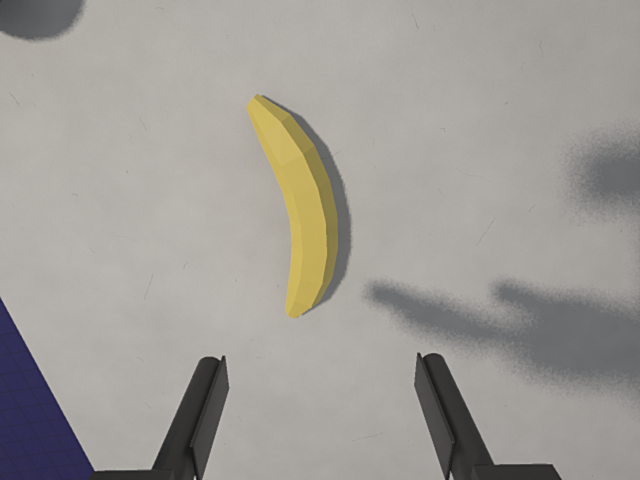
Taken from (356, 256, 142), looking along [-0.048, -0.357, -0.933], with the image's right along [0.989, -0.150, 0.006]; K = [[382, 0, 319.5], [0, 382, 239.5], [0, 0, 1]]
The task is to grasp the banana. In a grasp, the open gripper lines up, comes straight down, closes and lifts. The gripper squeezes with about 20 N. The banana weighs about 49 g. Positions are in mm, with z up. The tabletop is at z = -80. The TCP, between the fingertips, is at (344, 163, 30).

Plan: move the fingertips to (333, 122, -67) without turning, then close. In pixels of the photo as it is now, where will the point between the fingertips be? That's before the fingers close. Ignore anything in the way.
(312, 320)

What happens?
It slips out as the fingers close.
